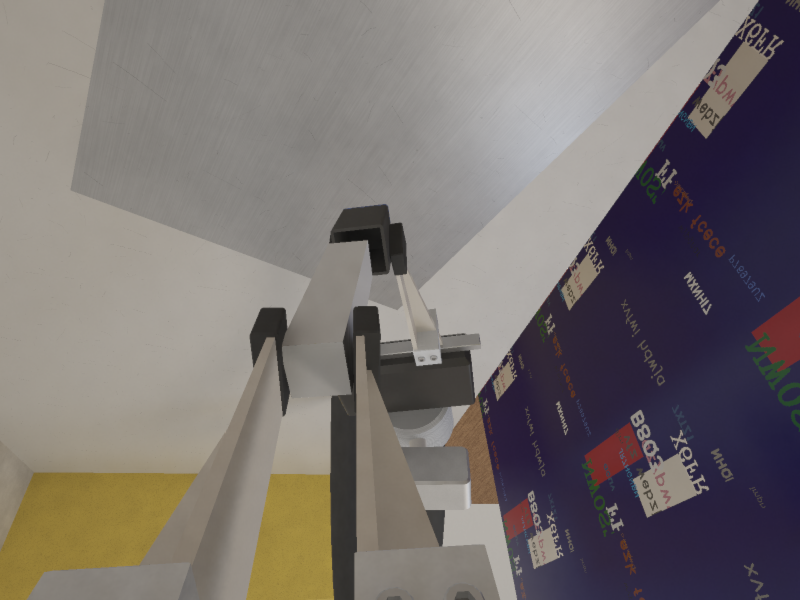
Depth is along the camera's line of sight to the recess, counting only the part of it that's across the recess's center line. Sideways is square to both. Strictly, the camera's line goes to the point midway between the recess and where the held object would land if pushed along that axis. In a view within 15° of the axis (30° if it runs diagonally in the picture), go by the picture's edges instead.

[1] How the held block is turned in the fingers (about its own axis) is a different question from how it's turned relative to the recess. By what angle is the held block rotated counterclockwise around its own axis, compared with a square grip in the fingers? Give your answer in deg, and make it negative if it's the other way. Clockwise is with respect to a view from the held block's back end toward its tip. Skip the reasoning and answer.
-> 7

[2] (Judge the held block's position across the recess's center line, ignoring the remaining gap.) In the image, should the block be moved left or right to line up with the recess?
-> Right

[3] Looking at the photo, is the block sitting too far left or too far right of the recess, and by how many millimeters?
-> Too far left, 2.9 mm

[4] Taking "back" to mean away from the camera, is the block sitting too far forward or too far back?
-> too far forward

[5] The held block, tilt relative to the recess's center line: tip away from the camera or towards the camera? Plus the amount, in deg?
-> Away, 1°

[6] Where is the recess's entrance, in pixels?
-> (360, 252)

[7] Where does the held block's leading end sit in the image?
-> (350, 260)

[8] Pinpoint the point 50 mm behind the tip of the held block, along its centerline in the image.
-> (334, 311)

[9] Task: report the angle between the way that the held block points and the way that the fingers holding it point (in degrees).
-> 6°

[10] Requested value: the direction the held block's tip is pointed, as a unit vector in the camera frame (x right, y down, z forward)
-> [0.01, -0.43, 0.90]

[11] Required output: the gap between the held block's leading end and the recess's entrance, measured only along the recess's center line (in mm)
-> 29.7 mm

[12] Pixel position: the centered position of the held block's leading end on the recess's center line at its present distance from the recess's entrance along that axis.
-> (352, 274)

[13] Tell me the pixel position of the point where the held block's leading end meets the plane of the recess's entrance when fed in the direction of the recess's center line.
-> (358, 239)

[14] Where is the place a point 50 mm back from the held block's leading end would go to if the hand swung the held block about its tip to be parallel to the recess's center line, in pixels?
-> (331, 311)
